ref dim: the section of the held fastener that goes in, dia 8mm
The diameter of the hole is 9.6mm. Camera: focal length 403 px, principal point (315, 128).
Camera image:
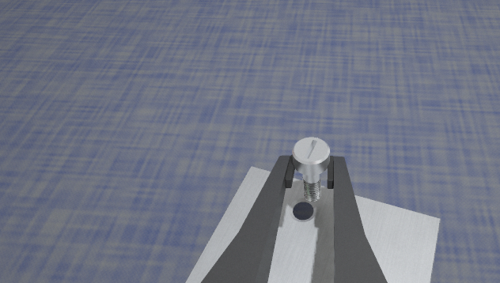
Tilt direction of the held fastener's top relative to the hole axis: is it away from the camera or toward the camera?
Away

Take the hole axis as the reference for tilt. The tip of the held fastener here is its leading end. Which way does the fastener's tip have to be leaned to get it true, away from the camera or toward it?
Away

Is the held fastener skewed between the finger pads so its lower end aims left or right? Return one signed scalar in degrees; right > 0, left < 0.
-0.1

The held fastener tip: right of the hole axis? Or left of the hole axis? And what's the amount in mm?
Right, 4.6 mm

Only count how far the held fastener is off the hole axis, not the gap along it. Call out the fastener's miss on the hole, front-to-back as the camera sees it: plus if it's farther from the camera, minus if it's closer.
+3.8 mm

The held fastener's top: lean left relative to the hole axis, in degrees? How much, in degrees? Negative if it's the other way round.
-0.5

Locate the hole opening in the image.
(303, 209)

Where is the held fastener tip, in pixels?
(312, 195)

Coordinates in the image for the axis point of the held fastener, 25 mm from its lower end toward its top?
(311, 157)

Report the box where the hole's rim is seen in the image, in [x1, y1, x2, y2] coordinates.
[292, 200, 313, 219]

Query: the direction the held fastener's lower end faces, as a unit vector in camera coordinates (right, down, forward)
[0.01, 0.73, 0.69]

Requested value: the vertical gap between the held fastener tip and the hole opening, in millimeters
5.8 mm

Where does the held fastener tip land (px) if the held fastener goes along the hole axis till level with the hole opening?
(312, 202)
